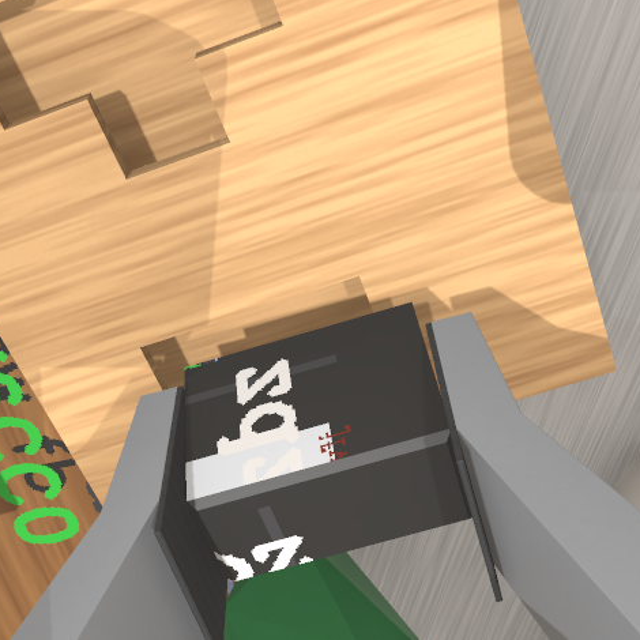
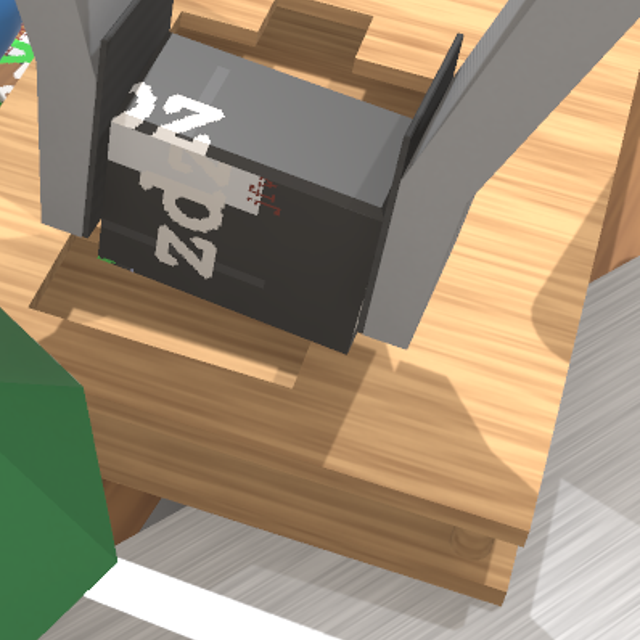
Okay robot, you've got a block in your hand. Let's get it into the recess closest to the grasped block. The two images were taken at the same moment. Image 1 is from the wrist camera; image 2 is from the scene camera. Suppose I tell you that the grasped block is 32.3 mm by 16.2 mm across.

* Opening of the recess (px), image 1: (270, 361)
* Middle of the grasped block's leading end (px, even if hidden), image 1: (312, 372)
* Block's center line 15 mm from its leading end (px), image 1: (325, 449)
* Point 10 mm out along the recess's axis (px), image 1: (269, 400)
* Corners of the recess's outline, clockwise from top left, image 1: (139, 347), (359, 276), (397, 375), (188, 439)
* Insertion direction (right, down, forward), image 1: [0.00, -0.48, 0.88]
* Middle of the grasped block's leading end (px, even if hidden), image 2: (243, 264)
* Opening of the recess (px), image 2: (180, 301)
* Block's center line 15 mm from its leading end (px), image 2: (260, 182)
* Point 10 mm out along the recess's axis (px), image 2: (189, 241)
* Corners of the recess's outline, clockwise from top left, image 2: (78, 221), (329, 295), (292, 388), (27, 307)
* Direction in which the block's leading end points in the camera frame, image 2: [-0.07, 0.61, 0.79]
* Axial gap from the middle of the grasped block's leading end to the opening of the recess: 0.80 cm
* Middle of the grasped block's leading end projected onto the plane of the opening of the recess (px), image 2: (235, 311)
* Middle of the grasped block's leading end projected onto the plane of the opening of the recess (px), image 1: (310, 341)

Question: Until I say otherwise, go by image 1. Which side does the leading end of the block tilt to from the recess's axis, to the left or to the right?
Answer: Left

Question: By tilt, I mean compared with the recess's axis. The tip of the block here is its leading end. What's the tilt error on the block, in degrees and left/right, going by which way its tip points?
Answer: 5° left

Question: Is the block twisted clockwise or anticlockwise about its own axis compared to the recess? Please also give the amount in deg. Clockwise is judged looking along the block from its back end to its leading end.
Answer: 4 degrees clockwise

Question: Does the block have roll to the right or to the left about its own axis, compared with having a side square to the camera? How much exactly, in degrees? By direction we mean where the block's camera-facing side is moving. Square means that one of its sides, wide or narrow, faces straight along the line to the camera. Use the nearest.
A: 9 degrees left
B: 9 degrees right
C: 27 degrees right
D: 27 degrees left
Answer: A

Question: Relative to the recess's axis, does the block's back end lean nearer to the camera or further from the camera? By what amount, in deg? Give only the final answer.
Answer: 7 degrees further

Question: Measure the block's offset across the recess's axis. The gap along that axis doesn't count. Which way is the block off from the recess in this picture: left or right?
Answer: right

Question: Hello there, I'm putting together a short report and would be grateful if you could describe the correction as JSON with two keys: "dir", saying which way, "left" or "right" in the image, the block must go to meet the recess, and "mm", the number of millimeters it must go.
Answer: {"dir": "left", "mm": 6.1}

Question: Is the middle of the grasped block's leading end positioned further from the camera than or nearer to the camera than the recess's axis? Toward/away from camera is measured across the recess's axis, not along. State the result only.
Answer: Nearer

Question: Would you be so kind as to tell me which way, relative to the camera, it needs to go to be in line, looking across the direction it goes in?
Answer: Away from the camera

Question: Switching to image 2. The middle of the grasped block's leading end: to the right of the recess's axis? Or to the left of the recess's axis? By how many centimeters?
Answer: 0.70 cm right

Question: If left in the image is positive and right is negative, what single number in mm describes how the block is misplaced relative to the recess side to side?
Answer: -7.0 mm
